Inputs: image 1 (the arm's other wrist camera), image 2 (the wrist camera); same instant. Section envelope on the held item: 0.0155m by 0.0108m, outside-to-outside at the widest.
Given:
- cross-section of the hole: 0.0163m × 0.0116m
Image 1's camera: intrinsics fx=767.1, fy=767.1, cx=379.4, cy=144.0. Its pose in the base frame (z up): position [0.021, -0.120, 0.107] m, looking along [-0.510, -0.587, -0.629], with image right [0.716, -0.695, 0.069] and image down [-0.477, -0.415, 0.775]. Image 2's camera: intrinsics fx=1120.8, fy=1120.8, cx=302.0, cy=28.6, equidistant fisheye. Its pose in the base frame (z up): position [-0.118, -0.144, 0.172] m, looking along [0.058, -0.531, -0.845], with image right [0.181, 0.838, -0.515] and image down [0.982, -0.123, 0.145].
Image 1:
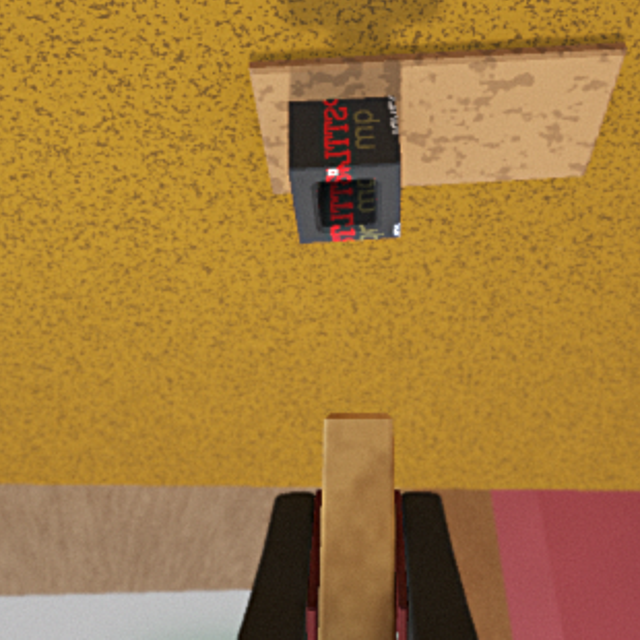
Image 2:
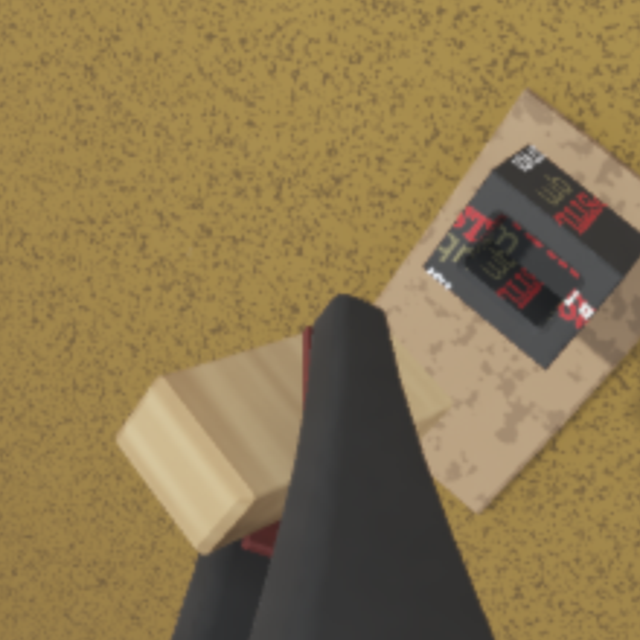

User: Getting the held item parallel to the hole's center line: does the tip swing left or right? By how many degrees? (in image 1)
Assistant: Left, 3°

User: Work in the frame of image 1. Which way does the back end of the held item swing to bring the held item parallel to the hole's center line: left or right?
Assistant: Right

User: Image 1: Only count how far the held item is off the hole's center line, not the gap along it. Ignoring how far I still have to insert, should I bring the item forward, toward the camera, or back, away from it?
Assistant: I should bring it forward.

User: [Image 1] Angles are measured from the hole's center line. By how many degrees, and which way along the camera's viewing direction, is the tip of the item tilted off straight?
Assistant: 11° toward the camera

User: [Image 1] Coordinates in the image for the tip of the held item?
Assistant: (358, 420)

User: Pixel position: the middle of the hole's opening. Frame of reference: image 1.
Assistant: (347, 207)

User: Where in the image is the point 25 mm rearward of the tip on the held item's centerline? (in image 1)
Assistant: (357, 596)

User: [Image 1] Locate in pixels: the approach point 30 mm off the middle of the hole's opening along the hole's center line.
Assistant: (354, 350)

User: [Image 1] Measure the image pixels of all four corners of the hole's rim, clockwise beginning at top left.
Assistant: (315, 184), (376, 180), (377, 227), (320, 231)

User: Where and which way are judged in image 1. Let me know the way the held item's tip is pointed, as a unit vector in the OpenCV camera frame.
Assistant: [-0.01, -0.88, 0.47]

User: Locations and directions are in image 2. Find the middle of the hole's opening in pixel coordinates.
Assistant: (519, 273)

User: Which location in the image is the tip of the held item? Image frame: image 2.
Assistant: (391, 382)

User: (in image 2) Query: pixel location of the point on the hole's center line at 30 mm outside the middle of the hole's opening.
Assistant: (437, 350)

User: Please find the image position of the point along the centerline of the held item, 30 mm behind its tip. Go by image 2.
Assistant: (226, 449)

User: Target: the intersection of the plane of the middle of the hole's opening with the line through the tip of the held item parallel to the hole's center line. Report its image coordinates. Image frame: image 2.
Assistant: (514, 269)

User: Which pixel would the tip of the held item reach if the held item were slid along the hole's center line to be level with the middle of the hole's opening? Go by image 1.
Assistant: (347, 209)
